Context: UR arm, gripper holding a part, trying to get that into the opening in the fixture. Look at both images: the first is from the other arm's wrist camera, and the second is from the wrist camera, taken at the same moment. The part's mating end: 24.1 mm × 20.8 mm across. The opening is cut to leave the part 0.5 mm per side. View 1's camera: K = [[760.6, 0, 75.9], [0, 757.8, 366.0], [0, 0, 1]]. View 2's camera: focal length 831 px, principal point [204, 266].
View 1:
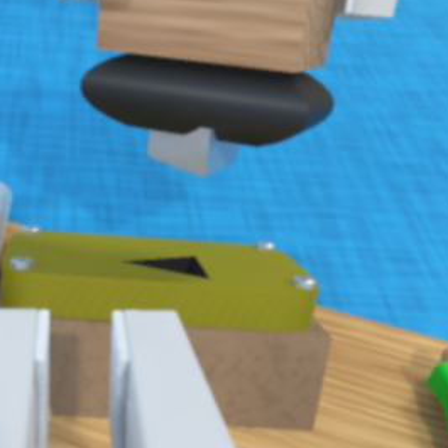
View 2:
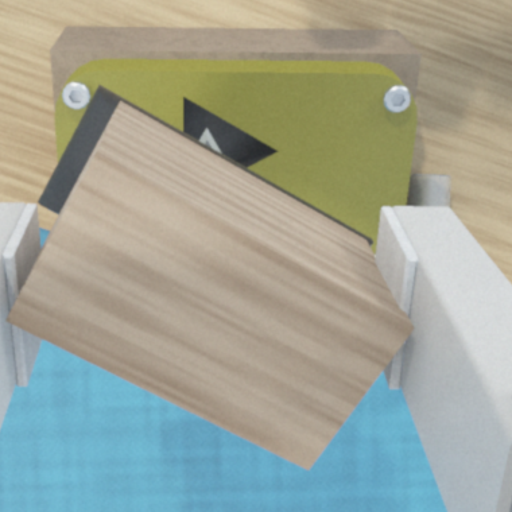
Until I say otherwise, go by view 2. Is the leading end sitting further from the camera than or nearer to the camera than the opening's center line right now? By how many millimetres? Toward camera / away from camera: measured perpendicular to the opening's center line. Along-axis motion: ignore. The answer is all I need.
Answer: 0 mm
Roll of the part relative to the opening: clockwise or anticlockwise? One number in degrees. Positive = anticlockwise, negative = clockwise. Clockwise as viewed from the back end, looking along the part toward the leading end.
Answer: -29
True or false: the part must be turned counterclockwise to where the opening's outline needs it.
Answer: True
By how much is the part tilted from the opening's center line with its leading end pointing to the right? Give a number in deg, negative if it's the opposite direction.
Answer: 0
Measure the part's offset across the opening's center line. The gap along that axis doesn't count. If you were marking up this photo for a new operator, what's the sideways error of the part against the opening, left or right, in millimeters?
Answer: Left, 2 mm
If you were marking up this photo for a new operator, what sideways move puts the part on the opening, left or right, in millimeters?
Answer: Right, 2 mm
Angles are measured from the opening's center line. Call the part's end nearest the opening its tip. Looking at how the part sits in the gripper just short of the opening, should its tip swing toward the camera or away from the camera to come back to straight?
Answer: Its tip should swing 6° toward the camera.
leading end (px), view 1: [195, 165]
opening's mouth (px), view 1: [175, 265]
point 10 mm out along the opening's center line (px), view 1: [179, 228]
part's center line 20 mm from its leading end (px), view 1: [206, 83]
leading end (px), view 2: [206, 193]
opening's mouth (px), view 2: [215, 150]
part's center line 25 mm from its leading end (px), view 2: [207, 234]
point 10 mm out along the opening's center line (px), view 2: [215, 166]
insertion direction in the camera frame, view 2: [0.00, -0.46, 0.89]
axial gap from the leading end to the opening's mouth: 27 mm
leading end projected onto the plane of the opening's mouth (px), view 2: [205, 149]
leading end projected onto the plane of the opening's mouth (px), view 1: [183, 265]
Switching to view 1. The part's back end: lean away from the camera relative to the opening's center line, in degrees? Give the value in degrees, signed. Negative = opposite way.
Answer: -6
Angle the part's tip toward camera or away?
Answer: toward
